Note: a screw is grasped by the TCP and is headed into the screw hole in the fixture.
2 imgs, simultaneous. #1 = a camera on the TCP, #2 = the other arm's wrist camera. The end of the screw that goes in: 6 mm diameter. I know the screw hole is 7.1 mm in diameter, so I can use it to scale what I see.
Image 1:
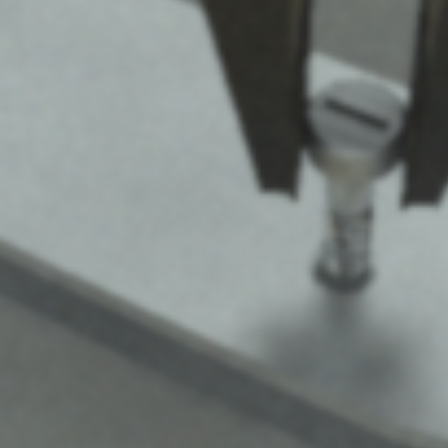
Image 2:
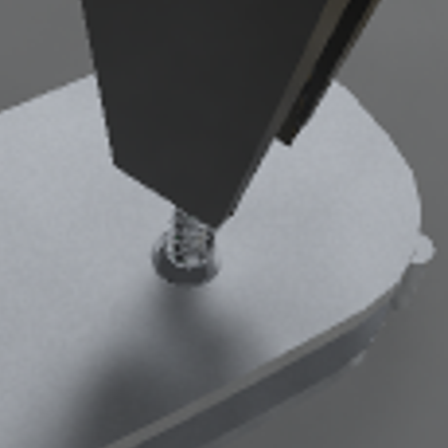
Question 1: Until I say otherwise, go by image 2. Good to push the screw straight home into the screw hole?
Yes. It's lined up and straight, so guide it straight in.
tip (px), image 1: (344, 257)
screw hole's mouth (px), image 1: (343, 266)
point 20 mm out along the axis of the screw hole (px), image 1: (352, 168)
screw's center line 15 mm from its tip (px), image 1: (350, 184)
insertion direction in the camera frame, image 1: [-0.06, 0.60, 0.79]
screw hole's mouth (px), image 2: (186, 257)
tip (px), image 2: (188, 249)
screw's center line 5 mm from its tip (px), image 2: (193, 225)
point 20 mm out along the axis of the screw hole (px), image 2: (209, 158)
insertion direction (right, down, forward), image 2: [-0.01, 0.69, 0.72]
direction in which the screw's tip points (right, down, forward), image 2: [-0.01, 0.69, 0.72]
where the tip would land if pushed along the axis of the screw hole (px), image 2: (186, 257)
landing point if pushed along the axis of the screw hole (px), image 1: (343, 266)
